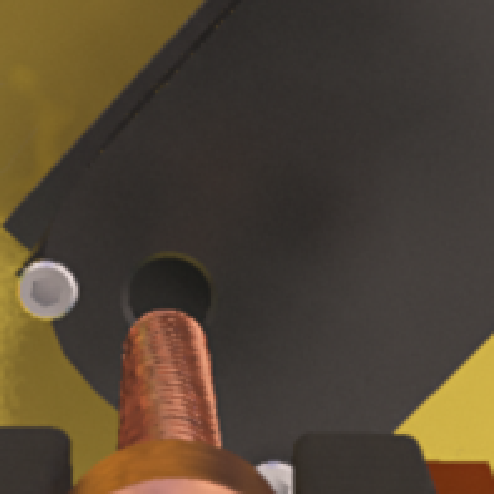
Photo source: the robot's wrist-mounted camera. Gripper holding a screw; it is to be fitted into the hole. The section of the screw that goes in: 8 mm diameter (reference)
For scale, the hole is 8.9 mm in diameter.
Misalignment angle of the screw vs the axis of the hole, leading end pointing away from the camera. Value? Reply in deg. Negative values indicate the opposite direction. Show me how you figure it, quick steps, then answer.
Leading end at (165,348)
20 mm back along its center line: (168,436)
If it were straight, that would be at (148,437)
The difference has a component of 5.2 px towards the camera
At about 12.17 px/mm, that's 5.2 / 12.17 = 0.4 mm
Its back end leans asin(0.4 / 20) = 1° that way, so its leading end points away from the camera
Answer: +1

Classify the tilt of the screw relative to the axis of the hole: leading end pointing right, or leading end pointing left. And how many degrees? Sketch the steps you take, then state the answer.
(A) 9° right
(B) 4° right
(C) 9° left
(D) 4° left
Leading end at (165,348)
20 mm back along its center line: (168,436)
If it were straight, that would be at (148,437)
The difference has a component of 19.1 px right
At about 12.95 px/mm, that's 19.1 / 12.95 = 1.5 mm
Its back end leans asin(1.5 / 20) = 4° that way, so its leading end points left
Answer: D
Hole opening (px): (169,298)
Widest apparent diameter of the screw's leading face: 82 px
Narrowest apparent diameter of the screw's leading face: 77 px
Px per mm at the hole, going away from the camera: 9.0
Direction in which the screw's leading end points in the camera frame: [-0.06, -0.17, 0.98]
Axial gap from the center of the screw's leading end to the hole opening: 15.5 mm
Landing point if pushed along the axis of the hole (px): (175,298)
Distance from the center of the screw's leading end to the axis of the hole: 0.6 mm
